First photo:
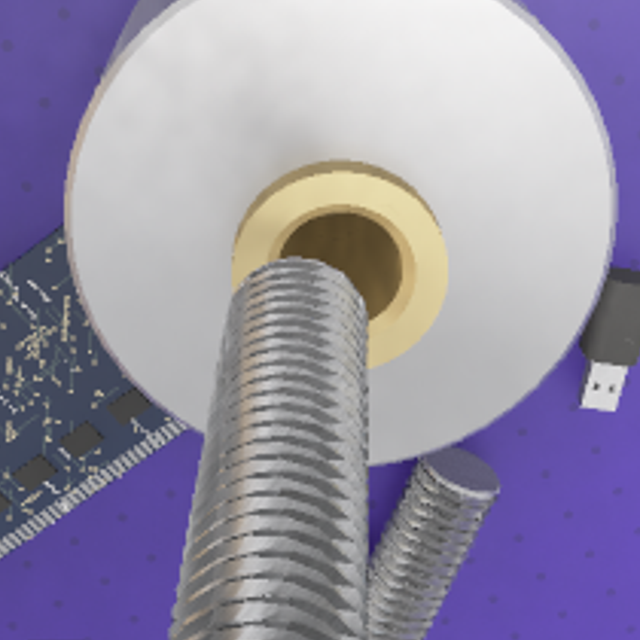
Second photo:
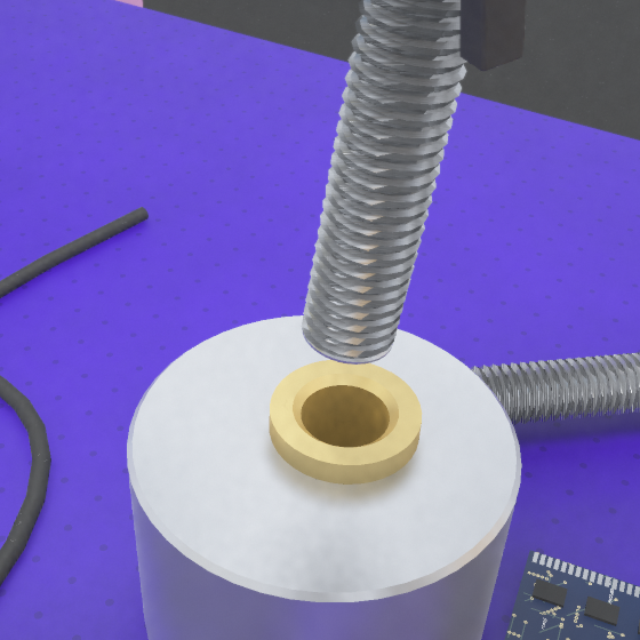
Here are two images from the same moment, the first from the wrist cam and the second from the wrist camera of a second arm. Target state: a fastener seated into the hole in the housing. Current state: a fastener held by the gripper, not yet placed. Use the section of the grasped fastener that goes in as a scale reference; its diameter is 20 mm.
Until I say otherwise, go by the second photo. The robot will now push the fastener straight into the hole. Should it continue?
Not yet. Tilt the fastener's back end 6.2 deg left, pivoting on its tip. Move the fastener 1 mm right and 10 mm away from the camera. Then guide it straight in.
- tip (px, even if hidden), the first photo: x=297, y=316
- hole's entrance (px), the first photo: x=340, y=276
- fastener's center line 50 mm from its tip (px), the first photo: x=277, y=546
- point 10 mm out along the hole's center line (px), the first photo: x=343, y=300
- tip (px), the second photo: x=347, y=335
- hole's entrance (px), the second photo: x=345, y=408
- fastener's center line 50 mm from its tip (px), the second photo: x=395, y=118
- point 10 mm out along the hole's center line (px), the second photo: x=348, y=377
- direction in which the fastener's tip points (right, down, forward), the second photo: [-0.13, 0.78, 0.61]
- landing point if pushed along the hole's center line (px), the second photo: x=338, y=439
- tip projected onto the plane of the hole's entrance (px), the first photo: x=293, y=238
